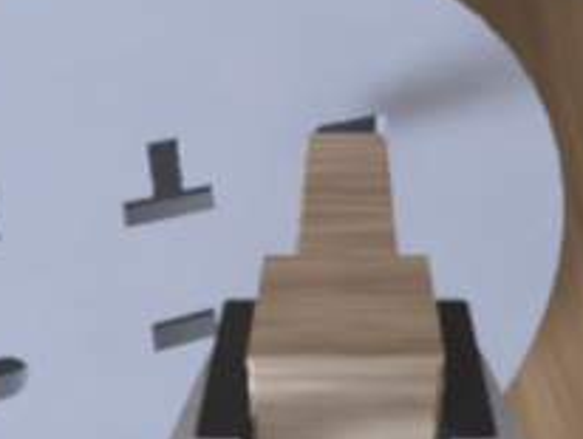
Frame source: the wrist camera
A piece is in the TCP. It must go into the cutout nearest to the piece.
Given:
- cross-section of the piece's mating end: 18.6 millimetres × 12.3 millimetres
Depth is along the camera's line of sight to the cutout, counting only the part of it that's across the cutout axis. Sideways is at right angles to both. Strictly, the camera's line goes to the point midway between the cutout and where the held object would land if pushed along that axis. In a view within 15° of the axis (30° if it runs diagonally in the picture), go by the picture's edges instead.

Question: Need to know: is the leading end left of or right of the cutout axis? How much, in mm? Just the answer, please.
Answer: Left, 2.6 mm
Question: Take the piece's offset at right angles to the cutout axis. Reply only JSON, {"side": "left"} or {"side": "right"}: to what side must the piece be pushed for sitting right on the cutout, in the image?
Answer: {"side": "right"}
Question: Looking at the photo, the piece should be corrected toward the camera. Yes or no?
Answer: No
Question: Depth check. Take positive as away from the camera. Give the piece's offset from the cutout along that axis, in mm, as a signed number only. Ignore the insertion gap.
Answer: -6.3
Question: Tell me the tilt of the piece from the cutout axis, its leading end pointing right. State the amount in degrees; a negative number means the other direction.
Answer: 17
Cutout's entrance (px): (350, 142)
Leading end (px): (345, 155)
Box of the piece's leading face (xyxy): [304, 132, 386, 178]
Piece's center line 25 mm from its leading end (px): (345, 229)
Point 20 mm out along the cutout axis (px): (379, 188)
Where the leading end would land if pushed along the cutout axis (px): (330, 130)
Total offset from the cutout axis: 6.9 mm
